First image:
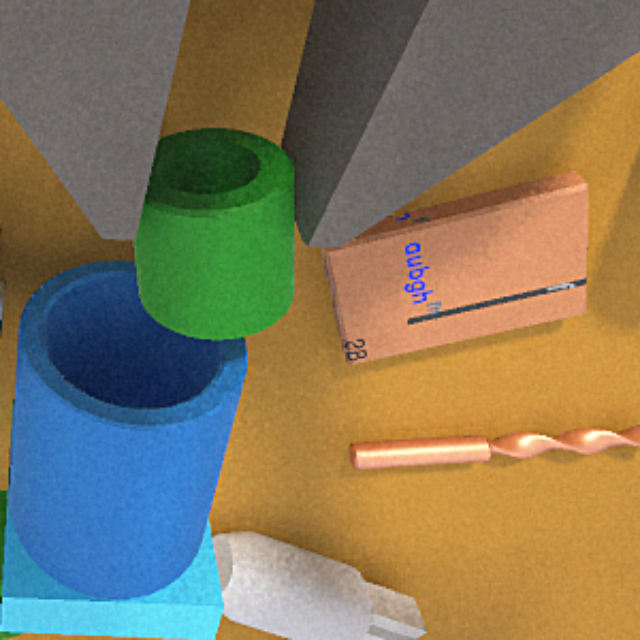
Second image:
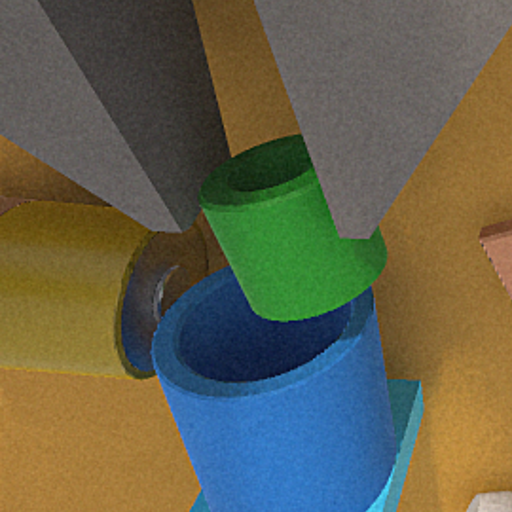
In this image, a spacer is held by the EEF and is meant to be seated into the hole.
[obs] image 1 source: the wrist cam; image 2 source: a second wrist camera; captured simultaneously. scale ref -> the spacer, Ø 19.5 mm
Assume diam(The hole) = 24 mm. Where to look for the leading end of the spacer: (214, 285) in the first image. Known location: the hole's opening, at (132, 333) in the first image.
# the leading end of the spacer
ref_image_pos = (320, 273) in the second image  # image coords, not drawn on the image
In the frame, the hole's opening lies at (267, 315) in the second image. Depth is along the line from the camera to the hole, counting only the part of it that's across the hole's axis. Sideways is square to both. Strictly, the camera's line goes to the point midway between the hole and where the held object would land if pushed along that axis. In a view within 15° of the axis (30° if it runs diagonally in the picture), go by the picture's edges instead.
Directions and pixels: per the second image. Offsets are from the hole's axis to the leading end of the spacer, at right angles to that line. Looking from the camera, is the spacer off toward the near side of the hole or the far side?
Near side

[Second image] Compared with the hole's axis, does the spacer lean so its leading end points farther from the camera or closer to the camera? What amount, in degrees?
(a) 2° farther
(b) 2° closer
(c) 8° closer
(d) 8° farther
c

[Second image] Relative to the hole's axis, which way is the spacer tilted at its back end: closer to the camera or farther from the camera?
farther
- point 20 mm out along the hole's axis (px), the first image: (150, 214)
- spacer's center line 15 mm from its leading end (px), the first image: (209, 188)
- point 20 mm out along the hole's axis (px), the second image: (240, 209)
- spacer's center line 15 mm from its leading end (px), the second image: (283, 186)
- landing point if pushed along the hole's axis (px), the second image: (329, 320)
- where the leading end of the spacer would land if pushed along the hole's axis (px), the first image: (203, 339)
